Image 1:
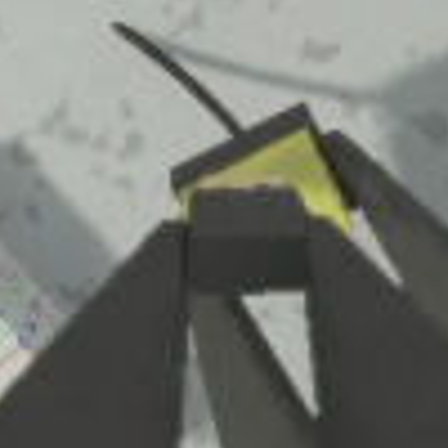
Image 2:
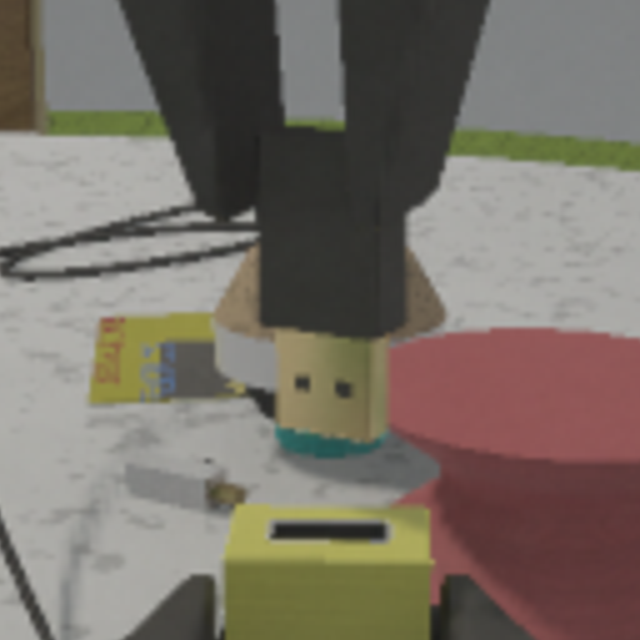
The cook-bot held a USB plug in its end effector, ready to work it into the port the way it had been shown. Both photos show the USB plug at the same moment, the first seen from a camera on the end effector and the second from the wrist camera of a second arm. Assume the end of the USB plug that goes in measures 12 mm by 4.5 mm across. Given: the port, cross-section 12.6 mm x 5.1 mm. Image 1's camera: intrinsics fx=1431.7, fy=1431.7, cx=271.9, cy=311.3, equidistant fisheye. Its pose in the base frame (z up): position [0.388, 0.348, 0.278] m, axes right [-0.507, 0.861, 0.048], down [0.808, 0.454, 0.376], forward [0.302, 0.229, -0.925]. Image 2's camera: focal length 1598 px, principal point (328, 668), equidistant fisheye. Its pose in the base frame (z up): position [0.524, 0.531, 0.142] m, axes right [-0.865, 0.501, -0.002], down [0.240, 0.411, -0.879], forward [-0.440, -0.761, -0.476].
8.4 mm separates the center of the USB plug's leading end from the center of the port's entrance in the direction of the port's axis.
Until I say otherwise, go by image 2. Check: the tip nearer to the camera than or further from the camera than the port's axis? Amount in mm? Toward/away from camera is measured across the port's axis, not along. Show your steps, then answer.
Image 2: tip at (332, 429), port at (329, 531)
Image 1: tip at (242, 190), port at (268, 224)
Let g be the gap along the axis, d the offset away from image 2's camera, and s the offset to the right in image 2
s ≈ 0.3 mm
In image 2 it looks 11.4 mm out along the axis: 0.91 g + 0.41 d = 11.4
In image 1 it looks -5.4 mm out along the axis: 0.33 g - 0.88 d - 0.34 s = -5.4
Solving: g = 8.4 mm, d = 9.2 mm
=> 9.2 mm further
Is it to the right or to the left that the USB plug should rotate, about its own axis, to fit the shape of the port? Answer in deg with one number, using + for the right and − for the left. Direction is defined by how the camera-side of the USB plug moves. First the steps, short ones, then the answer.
Across its tip, its midline runs from (286, 421) to (379, 437)
Matched to the port, that would run from (279, 429) to (385, 430)
So it's rolled about 26° to the left
=> 26
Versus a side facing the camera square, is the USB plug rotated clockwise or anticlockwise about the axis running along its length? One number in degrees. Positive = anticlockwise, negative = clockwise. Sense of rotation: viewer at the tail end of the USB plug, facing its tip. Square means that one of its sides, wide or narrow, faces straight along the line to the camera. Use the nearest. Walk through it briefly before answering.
Across its tip, its midline runs from (286, 421) to (379, 437)
Square to the camera, that would run from (278, 429) to (385, 429)
So it's rolled about 28° clockwise
=> -28
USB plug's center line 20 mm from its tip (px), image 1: (245, 232)
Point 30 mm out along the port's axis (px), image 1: (280, 298)
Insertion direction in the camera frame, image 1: [-0.05, -0.38, 0.92]
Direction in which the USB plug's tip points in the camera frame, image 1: [-0.04, -0.35, 0.93]
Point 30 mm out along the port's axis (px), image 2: (328, 263)
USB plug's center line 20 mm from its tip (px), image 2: (332, 255)
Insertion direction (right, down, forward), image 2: [0.00, 0.87, 0.48]
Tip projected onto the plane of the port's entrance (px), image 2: (332, 498)
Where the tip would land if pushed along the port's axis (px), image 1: (240, 174)
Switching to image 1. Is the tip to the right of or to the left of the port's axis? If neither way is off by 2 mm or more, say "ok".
Left
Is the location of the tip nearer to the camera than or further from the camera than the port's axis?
Nearer
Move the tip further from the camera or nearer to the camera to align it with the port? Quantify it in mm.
8.6 mm further
